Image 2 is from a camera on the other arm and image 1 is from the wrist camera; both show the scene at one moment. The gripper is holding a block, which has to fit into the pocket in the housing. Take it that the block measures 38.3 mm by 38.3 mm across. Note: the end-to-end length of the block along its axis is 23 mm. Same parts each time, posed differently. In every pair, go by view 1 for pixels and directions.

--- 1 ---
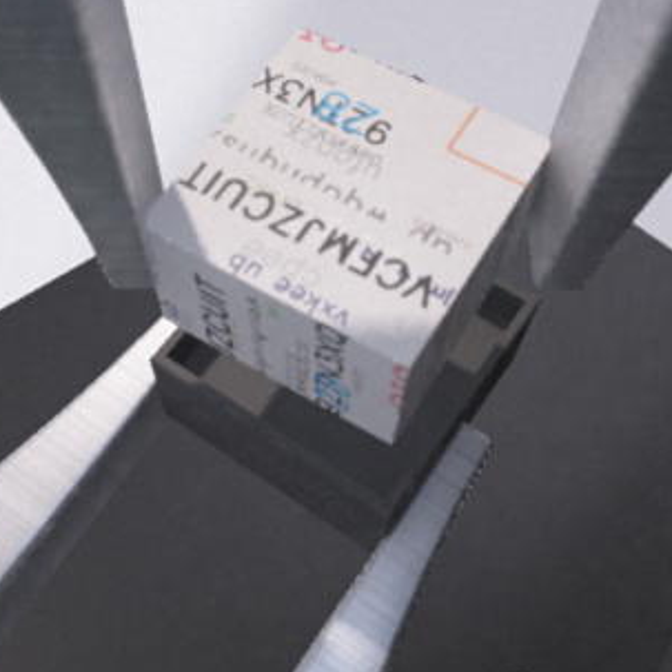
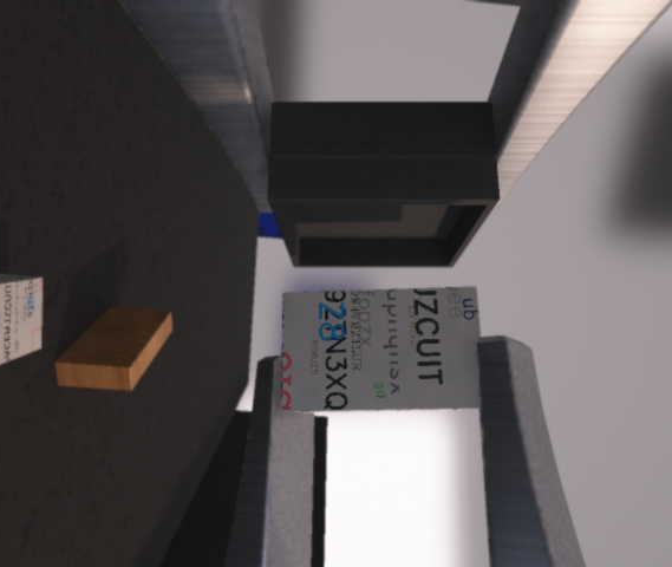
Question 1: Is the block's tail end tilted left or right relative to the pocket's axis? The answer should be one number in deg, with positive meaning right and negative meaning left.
-1
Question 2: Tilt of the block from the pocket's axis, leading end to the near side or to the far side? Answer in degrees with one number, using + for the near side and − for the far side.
1
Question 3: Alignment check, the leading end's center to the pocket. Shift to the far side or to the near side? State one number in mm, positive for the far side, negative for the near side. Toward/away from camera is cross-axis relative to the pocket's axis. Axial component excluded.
2.5
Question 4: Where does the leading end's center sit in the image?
[344, 282]
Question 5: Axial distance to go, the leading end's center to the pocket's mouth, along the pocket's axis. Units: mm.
18.2 mm

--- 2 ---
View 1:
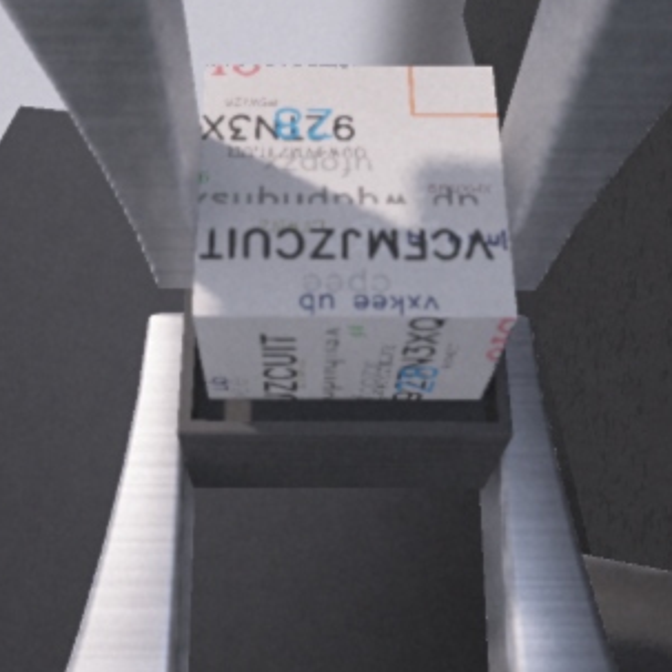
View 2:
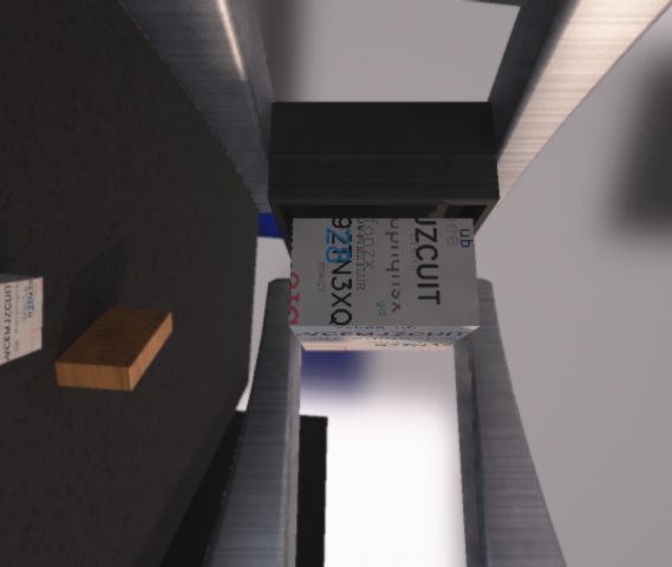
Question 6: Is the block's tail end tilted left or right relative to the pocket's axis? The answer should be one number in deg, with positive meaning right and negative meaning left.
0
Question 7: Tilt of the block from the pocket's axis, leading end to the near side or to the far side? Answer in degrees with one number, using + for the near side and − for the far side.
0
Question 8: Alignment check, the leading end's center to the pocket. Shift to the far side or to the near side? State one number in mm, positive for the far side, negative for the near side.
0.0
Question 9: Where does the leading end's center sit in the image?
[343, 281]
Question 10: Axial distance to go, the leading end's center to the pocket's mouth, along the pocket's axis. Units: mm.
1.9 mm
